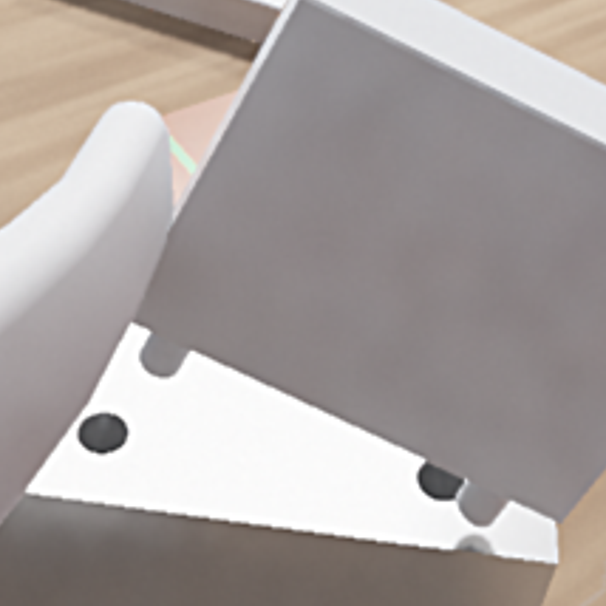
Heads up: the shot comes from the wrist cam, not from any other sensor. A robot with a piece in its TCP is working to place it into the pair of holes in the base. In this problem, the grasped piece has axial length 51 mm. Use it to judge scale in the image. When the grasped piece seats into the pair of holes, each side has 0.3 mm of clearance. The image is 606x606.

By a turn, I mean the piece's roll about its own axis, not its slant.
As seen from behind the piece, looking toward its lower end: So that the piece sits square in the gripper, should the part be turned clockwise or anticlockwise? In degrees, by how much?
7 degrees anticlockwise
